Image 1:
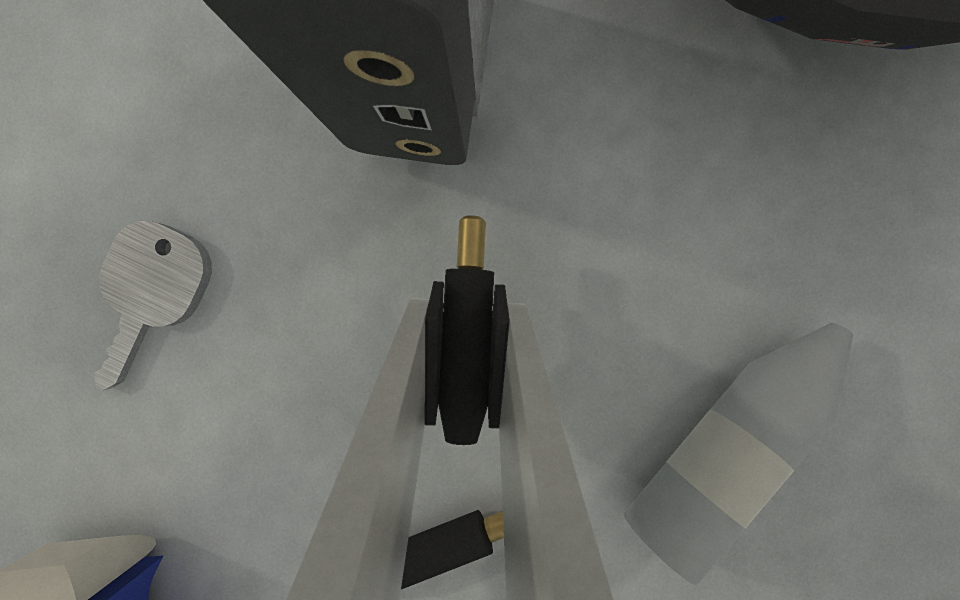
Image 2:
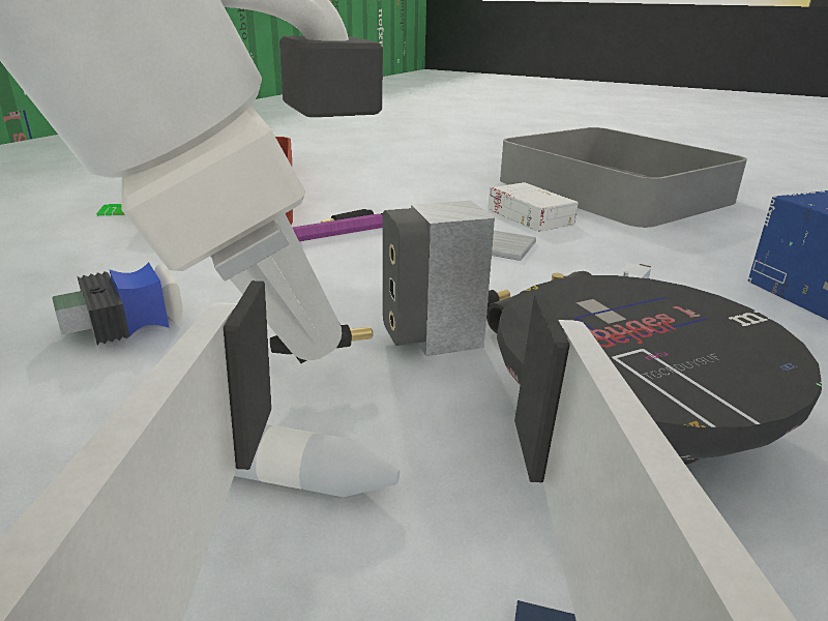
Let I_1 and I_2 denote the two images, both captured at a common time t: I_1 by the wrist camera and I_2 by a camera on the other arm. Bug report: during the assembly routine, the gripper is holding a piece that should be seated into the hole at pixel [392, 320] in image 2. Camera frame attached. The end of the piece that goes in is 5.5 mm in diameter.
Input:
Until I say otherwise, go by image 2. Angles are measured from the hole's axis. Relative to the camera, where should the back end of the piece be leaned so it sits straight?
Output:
Away from the camera
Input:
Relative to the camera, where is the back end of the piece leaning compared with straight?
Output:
Toward the camera
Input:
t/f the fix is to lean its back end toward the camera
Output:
false
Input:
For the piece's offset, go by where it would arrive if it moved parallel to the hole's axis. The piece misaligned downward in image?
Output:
Yes
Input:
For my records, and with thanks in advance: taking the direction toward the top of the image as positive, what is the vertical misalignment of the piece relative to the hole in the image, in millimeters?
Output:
-4 mm
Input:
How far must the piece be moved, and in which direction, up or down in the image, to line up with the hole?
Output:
4 mm up
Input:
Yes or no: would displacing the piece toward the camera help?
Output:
No
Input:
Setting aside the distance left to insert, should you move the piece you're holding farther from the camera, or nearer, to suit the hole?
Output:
Farther
